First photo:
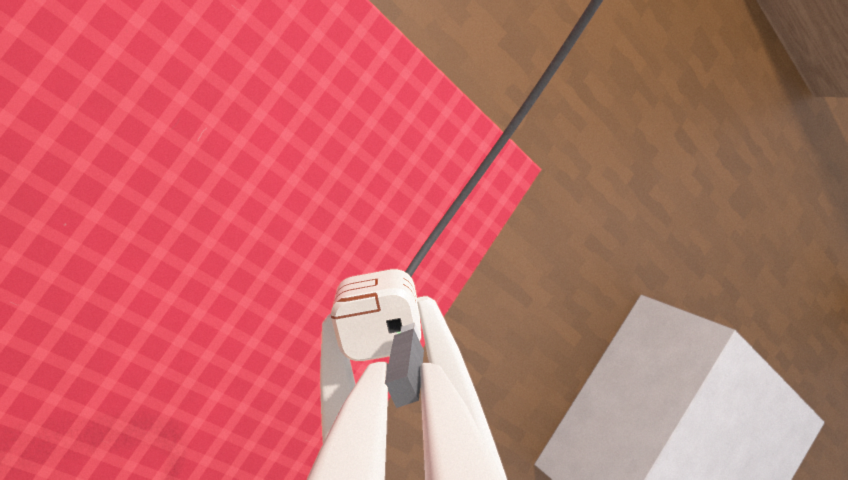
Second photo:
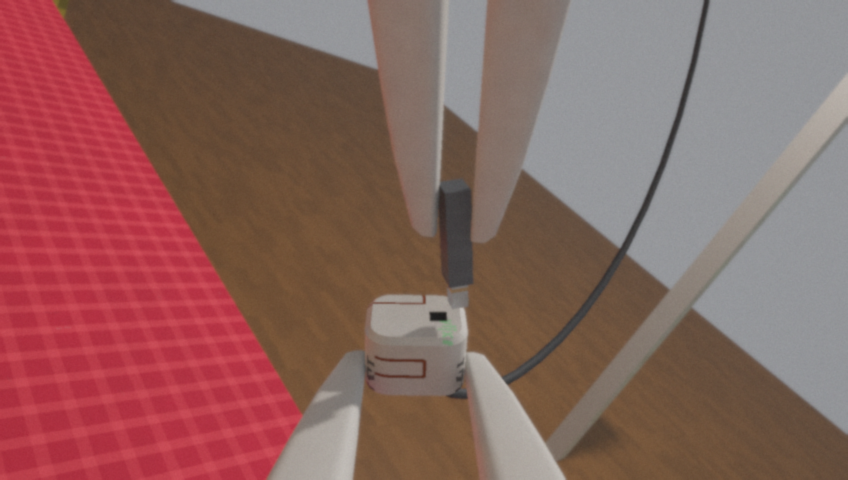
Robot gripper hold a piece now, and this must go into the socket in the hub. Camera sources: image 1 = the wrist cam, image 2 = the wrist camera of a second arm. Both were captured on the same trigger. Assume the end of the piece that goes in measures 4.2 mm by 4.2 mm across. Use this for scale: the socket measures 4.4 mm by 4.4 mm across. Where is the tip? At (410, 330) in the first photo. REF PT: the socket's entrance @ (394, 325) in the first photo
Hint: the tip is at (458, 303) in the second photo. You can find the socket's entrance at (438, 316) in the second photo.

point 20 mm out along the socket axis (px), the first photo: (393, 360)
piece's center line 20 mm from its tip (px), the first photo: (405, 368)
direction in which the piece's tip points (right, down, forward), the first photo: [0.06, -0.34, 0.94]
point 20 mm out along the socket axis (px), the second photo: (441, 243)
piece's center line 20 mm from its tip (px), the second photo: (455, 229)
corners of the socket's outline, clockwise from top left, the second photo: (429, 311), (446, 311), (447, 321), (429, 321)
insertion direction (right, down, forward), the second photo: [-0.03, 0.90, 0.44]
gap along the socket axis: 3.9 mm
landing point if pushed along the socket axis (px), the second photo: (457, 317)
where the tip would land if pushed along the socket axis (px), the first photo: (410, 324)

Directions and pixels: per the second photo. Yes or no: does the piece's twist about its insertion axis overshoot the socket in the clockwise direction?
No

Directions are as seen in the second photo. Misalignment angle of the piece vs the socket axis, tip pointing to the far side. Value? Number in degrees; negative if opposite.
1

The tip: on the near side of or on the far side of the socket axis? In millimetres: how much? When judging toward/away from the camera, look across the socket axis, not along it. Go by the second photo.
0.0 mm

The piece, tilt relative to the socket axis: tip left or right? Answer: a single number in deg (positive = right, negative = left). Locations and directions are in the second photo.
5

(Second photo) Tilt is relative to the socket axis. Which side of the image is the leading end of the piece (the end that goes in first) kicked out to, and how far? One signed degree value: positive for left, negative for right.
-5°

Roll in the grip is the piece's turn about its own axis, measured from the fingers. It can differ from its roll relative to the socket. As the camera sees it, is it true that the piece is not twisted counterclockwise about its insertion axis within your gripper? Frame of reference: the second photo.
No

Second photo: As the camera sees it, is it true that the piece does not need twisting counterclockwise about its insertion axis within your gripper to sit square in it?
Yes

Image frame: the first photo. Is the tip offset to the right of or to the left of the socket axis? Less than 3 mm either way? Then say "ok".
right
